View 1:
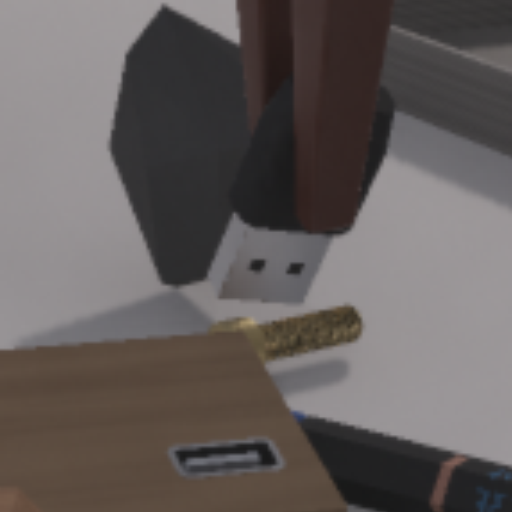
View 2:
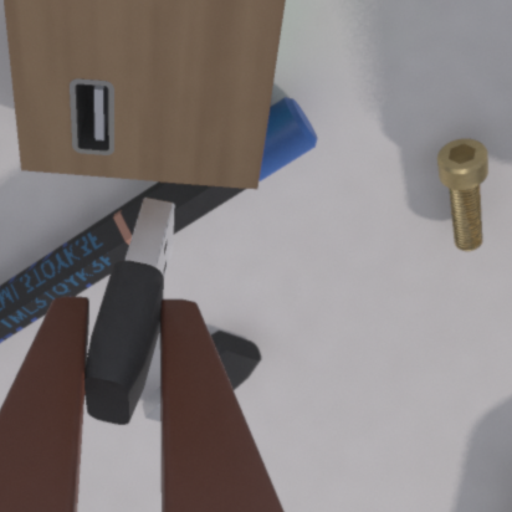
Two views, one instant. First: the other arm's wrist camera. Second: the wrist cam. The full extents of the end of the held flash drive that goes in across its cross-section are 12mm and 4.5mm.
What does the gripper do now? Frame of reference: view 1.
Tilt the held flash drive's rear end 12 deg left and 3 deg away from the camera, pivoting on its tip. Move the held flash drive 0.0132 m toward the camera. Then push it straight in.
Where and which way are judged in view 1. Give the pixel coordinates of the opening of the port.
(226, 458)
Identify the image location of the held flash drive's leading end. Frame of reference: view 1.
(254, 290)
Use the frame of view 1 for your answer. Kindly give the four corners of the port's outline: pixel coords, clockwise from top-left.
(172, 450), (266, 441), (279, 465), (185, 474)
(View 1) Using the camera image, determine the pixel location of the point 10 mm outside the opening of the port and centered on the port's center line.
(237, 391)
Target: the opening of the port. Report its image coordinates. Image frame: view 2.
(92, 118)
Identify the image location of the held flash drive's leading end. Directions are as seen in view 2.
(159, 224)
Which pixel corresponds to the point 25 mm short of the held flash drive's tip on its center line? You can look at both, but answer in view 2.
(116, 370)
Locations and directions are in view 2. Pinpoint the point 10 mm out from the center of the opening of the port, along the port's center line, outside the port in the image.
(83, 160)
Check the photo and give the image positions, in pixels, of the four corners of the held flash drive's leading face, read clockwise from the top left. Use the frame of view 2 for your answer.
(144, 196), (174, 202), (173, 250), (144, 244)
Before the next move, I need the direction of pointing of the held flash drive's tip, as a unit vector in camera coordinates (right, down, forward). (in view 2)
[0.25, -0.85, 0.47]
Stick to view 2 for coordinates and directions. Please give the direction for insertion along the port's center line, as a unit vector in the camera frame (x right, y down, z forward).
[0.11, -0.77, 0.63]
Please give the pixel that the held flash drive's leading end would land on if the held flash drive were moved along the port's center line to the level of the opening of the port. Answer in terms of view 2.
(168, 152)
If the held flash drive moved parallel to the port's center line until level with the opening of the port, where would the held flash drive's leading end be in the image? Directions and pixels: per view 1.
(237, 398)
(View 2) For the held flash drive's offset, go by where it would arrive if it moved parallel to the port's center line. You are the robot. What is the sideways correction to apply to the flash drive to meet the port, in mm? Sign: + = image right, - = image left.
-12.5 mm
